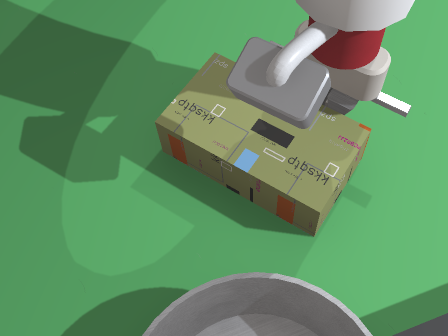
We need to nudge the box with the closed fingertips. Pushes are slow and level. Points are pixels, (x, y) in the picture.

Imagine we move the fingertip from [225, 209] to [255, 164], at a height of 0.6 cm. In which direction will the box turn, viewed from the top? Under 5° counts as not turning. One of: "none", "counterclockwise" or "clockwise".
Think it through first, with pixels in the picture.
In the picture, it goes mostly up.
The center of mass is at [262, 140]. Projected to the push's height, it's at [262, 151].
The push's line passes through the center of mass.
Pushing up, through the center of mass, slides it with almost no turn.
Answer: none
